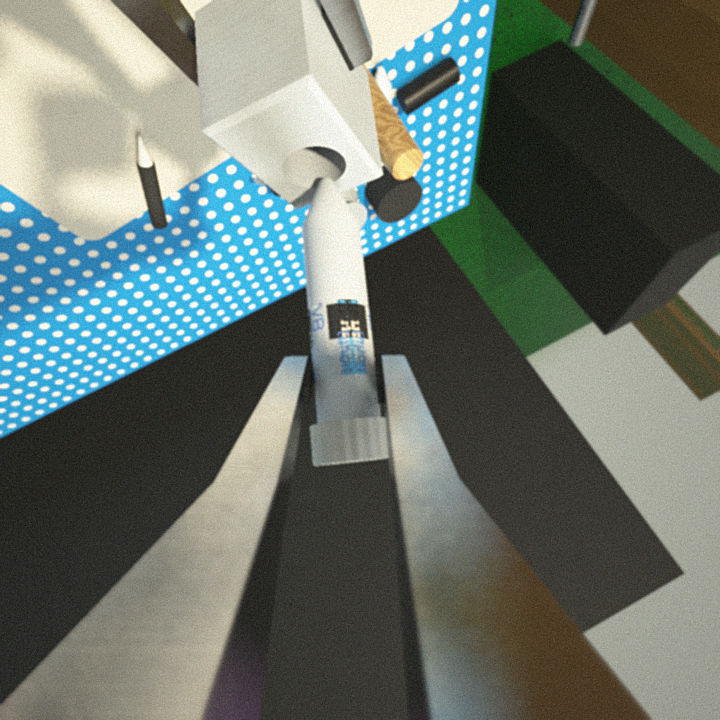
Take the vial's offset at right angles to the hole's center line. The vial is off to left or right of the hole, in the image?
Right

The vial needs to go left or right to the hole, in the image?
Left

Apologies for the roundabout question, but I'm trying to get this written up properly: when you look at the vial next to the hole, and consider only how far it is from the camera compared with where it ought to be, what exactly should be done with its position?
Move it closer to the camera

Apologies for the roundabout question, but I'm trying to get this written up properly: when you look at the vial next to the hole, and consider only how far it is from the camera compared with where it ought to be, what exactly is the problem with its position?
It's too far from the camera

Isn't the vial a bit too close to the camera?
No
